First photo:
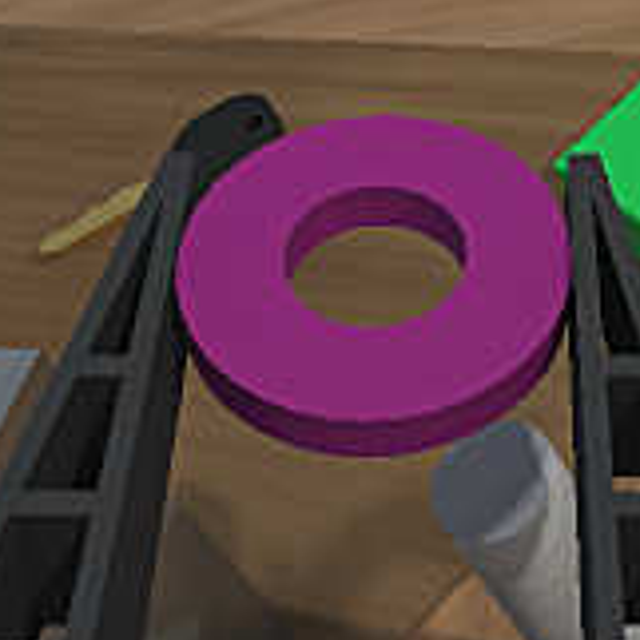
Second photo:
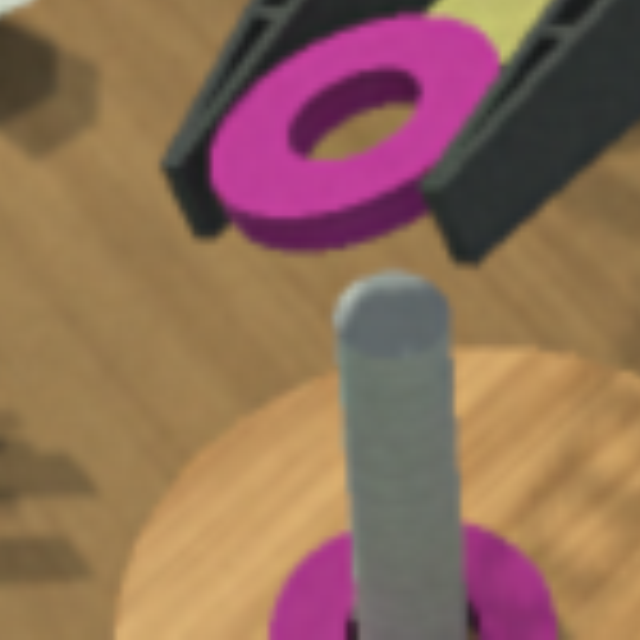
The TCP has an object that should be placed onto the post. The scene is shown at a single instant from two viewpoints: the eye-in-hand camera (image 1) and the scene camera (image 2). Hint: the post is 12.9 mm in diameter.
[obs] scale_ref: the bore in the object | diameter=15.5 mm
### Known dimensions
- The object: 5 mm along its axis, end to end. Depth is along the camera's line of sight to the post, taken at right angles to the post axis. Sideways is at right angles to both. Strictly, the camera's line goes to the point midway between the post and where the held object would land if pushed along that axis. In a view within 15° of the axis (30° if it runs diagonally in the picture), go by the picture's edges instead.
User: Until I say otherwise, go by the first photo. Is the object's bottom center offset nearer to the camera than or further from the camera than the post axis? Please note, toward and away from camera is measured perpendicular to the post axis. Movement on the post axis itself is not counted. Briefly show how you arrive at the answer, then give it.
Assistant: The first photo: bottom at [377, 293], post at [492, 479]
The second photo: bottom at [371, 151], post at [392, 315]
Let g be the gap along the axis, d the offset away from the first photo's camera, and s the offset to the right in the first photo
s ≈ 0.9 mm
In the first photo it looks 18.2 mm out along the axis: 0.63 g + 0.78 d = 18.2
In the second photo it looks 17.4 mm out along the axis: 0.68 g - 0.73 d + 0.07 s = 17.4
Solving: g = 27.1 mm, d = 1.5 mm
Final answer: Further
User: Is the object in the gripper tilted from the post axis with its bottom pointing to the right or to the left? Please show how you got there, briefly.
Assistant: Bottom at [377, 293]
10 mm back along its center line: [372, 214]
If it were straight, that would be at [328, 221]
The difference has a component of 40.6 px to the right
At about 12.23 px/mm, that's 40.6 / 12.23 = 3.3 mm
Its upper end leans asin(3.3 / 10) = 19° that way, so its bottom points to the left
Final answer: Left
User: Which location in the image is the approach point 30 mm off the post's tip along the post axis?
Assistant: [362, 290]
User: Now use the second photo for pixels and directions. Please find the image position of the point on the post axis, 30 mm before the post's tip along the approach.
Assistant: [379, 121]
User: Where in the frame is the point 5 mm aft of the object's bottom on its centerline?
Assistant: [354, 114]
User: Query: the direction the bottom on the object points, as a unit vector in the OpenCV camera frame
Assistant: [0.36, 0.85, 0.38]
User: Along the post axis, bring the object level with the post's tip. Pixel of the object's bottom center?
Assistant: [383, 326]
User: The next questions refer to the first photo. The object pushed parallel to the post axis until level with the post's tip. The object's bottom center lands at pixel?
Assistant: [492, 463]
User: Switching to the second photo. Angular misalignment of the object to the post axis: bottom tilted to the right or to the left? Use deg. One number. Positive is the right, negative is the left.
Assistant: 18
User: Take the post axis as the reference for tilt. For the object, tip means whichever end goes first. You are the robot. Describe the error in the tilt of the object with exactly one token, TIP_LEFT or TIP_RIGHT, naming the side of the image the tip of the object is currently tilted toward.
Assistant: TIP_RIGHT
